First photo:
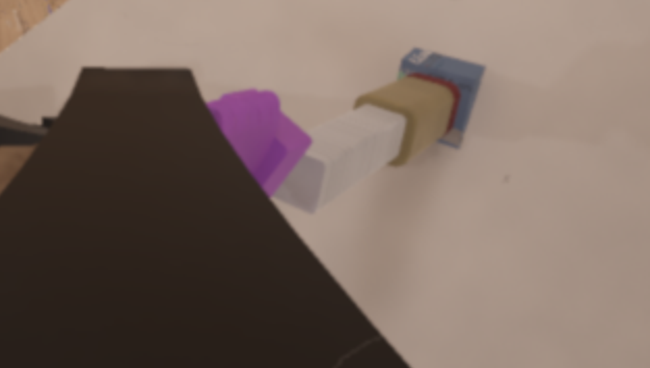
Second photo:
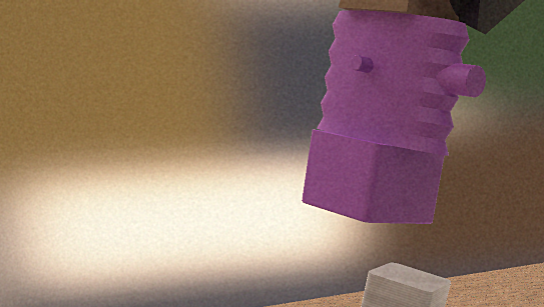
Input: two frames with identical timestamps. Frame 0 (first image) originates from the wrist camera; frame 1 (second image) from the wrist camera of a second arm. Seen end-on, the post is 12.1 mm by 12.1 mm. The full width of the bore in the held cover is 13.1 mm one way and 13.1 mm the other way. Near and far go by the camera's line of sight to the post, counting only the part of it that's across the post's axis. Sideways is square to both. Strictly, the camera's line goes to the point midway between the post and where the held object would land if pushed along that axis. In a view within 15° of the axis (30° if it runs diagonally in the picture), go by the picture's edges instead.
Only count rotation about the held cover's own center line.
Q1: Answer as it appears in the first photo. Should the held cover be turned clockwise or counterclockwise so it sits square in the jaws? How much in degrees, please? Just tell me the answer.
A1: 23 deg counterclockwise

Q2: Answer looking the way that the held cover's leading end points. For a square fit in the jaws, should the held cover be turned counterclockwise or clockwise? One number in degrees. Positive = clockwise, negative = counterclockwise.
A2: -23

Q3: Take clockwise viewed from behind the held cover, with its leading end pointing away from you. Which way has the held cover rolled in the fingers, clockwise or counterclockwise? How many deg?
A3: 23 deg clockwise

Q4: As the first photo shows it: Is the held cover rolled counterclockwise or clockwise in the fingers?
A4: Clockwise
